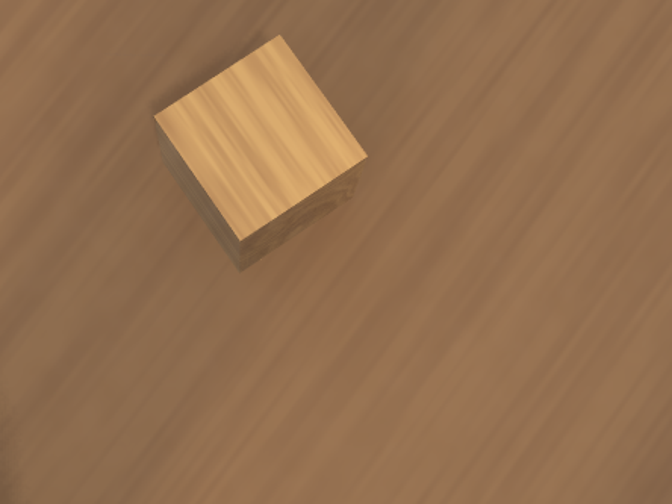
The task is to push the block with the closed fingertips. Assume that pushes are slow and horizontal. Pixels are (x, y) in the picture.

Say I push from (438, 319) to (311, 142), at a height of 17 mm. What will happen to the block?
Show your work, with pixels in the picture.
In the picture, it goes mostly up.
The center of mass is at (258, 159).
The push's line passes right of the center of mass.
Pushing up, right of the center of mass, turns it counterclockwise.
Answer: It slides, and turns counterclockwise by about 35° (seen from above).
